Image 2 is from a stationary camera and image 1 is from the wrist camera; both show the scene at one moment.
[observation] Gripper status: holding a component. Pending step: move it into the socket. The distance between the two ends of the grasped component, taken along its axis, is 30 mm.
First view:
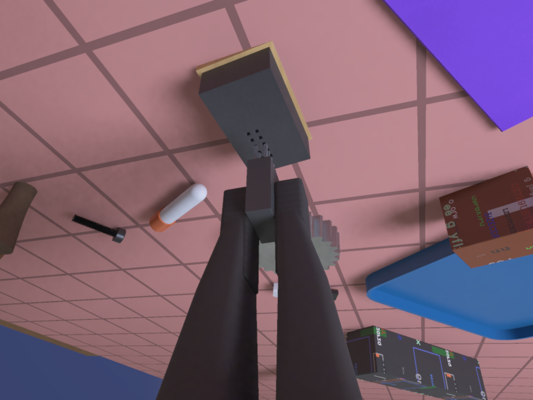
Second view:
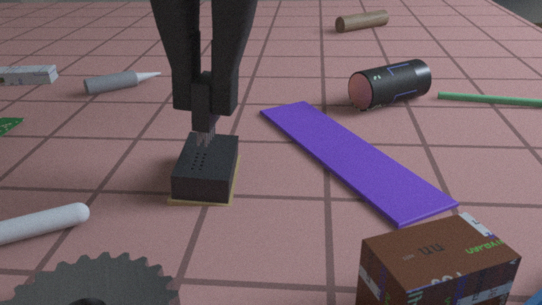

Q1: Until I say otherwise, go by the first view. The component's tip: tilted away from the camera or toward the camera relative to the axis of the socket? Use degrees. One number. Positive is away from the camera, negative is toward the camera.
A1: 0

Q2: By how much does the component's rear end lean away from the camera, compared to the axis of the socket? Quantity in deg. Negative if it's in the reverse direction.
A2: 0

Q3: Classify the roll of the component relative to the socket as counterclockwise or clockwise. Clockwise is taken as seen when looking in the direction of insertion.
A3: Clockwise

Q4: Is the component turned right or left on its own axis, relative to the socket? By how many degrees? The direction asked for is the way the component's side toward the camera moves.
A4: Right, 8°

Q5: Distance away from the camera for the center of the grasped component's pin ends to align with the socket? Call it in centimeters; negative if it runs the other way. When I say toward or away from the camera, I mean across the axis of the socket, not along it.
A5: 0.3
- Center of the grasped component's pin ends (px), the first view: (265, 159)
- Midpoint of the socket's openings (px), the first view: (259, 145)
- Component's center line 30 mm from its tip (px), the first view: (265, 227)
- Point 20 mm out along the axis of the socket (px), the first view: (259, 184)
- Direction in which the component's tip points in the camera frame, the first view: [0.00, -0.79, 0.62]
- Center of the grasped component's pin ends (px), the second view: (206, 139)
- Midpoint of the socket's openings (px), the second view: (198, 161)
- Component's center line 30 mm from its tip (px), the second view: (206, 77)
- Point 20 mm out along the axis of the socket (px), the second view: (198, 122)
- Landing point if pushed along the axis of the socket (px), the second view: (206, 159)
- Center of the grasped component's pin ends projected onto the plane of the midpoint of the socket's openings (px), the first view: (265, 138)

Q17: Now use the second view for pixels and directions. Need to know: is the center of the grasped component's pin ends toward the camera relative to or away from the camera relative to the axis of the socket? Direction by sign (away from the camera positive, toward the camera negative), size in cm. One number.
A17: 0.2

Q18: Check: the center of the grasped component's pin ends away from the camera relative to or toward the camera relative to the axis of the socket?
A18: Away
